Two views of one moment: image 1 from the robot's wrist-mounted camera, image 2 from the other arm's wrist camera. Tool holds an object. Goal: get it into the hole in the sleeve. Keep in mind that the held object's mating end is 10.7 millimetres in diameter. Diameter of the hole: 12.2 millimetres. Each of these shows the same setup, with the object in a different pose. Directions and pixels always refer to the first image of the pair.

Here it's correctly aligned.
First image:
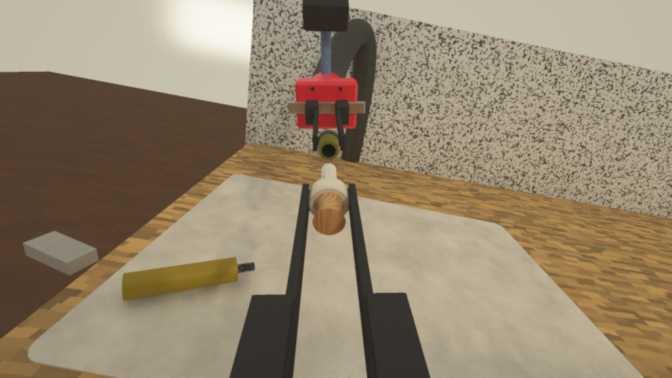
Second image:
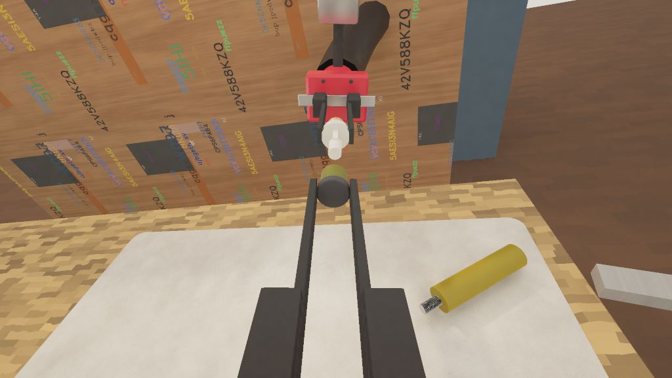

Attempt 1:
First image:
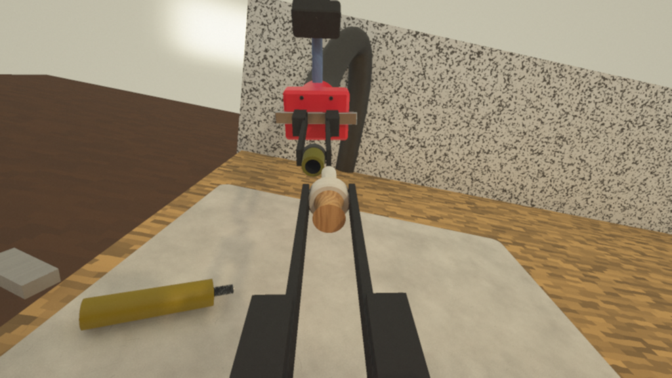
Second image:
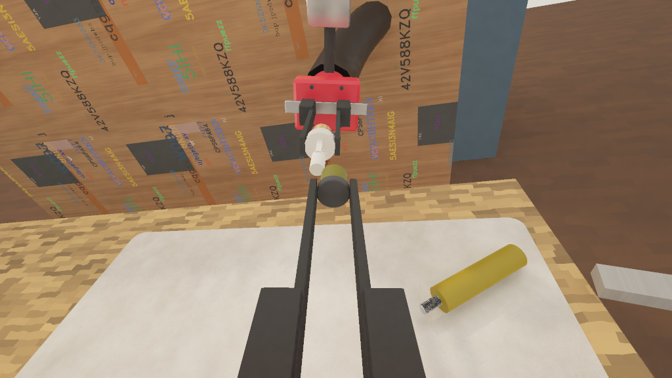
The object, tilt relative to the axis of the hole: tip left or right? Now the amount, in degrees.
0°
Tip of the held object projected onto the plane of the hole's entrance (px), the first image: (328, 167)

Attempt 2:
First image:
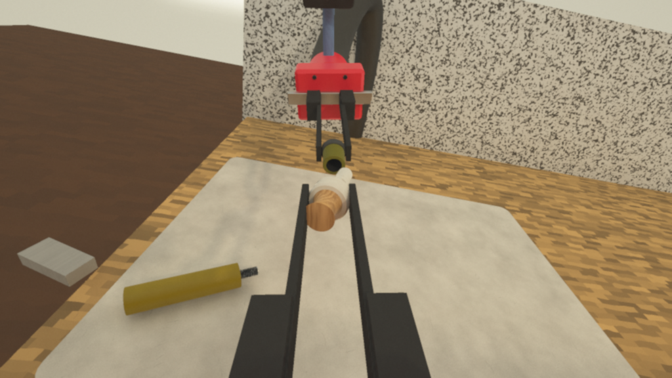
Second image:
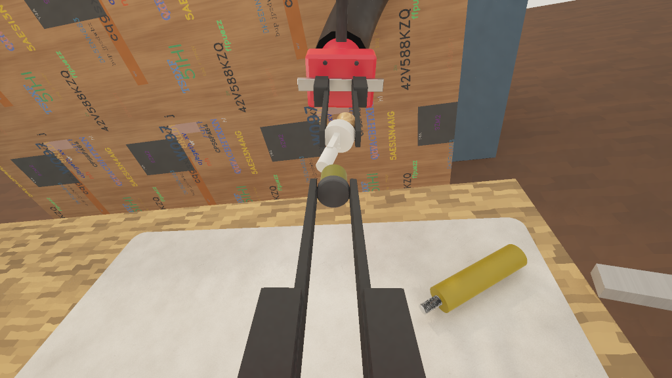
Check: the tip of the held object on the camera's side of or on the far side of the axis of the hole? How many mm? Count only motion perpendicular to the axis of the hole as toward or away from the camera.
Far side, 0.5 mm
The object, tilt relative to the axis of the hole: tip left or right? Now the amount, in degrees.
Right, 15°
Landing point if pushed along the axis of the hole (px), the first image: (344, 165)

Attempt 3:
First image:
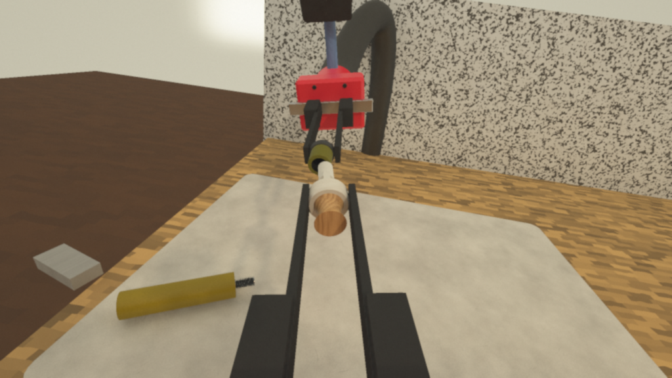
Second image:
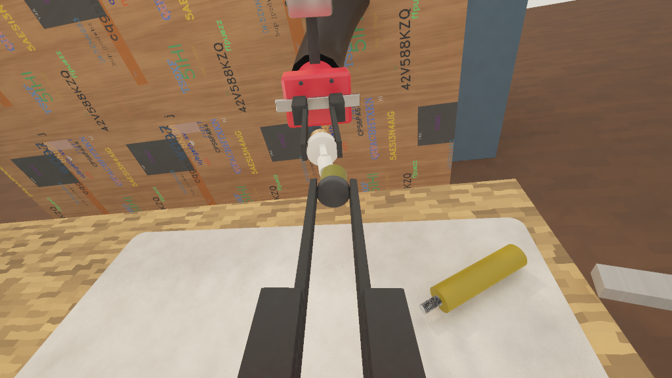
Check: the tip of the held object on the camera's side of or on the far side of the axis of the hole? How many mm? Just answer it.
Camera's side, 1.3 mm
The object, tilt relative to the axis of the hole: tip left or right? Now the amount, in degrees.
Left, 8°
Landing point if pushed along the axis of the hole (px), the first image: (325, 165)

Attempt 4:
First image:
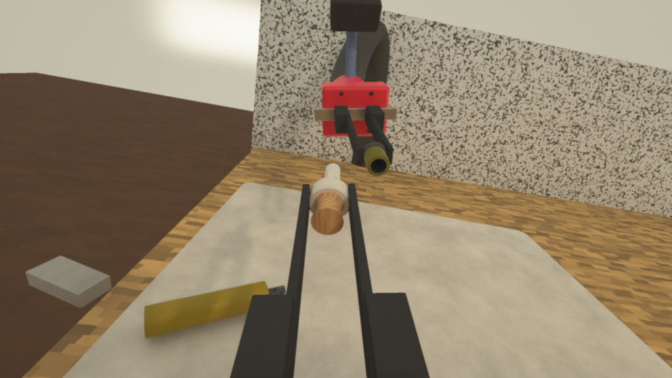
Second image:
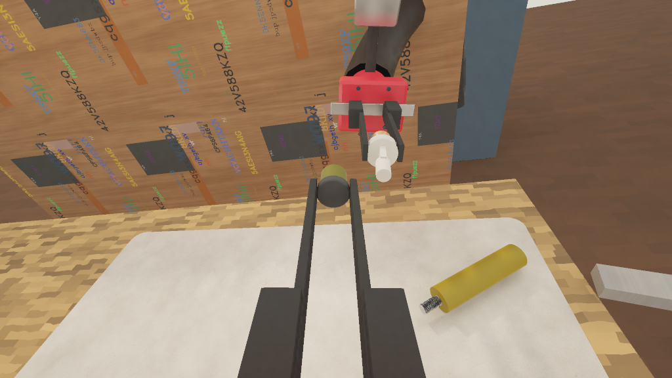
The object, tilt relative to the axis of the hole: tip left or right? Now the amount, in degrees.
Right, 5°
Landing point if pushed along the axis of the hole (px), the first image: (332, 168)
